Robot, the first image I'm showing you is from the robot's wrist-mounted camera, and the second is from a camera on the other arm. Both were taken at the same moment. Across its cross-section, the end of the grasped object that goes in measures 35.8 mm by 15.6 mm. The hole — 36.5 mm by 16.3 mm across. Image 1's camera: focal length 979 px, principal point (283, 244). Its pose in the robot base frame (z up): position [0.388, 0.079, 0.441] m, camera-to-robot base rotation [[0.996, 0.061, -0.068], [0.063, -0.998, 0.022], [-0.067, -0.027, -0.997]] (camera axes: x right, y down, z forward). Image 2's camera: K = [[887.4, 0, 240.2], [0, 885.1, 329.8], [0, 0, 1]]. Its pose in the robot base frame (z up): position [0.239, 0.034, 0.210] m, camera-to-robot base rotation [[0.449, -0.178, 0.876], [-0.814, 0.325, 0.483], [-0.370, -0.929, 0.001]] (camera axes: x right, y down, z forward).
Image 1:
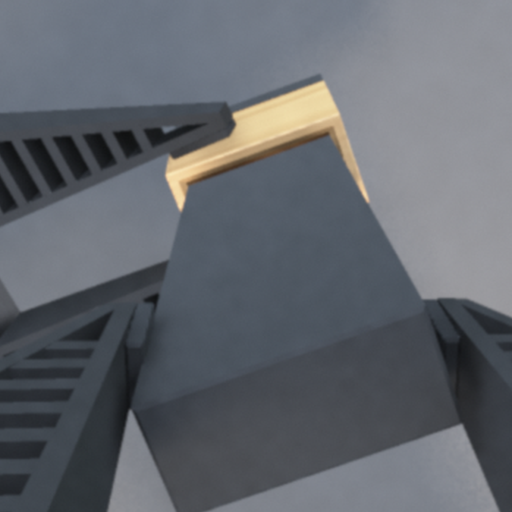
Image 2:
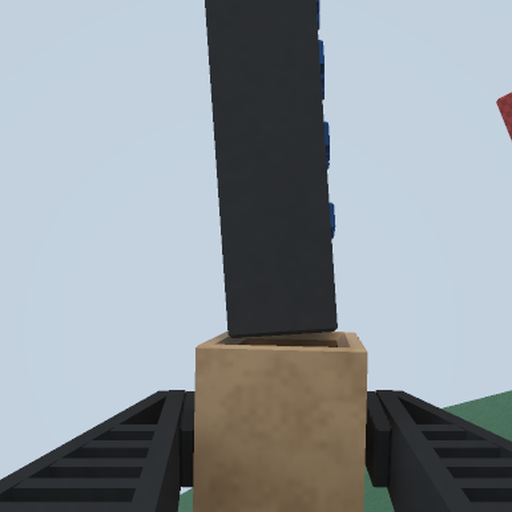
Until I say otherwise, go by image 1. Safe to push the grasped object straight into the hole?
No. Tilt the grasped object's tail end 5.3° to the far side, pivoting on its tip. Then guide it straight in.

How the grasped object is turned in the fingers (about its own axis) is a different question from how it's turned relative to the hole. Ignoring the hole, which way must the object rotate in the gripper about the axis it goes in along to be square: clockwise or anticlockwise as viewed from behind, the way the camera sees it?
clockwise

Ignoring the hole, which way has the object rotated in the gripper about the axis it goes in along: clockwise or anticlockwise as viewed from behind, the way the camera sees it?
anticlockwise
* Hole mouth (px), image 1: (268, 189)
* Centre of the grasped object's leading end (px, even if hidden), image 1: (269, 190)
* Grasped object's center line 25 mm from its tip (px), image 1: (272, 214)
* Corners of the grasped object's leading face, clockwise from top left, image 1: (191, 186), (328, 137), (347, 193), (212, 242)
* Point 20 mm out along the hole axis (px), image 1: (272, 215)
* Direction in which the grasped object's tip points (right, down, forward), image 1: [-0.04, -0.26, 0.96]
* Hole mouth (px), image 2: (287, 337)
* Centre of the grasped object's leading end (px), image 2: (288, 330)
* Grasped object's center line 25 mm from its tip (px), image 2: (277, 176)
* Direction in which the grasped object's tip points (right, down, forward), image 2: [0.07, 1.00, 0.03]
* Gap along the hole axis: 1 mm
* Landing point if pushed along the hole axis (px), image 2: (287, 337)
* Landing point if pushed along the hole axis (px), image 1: (269, 189)
